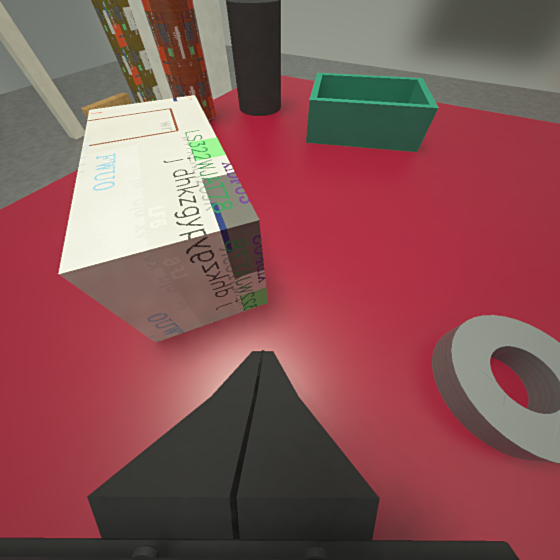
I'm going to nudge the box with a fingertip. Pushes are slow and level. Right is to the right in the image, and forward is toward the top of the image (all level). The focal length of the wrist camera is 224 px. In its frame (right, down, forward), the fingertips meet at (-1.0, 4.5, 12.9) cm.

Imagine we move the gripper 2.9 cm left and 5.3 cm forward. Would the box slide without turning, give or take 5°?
Yes
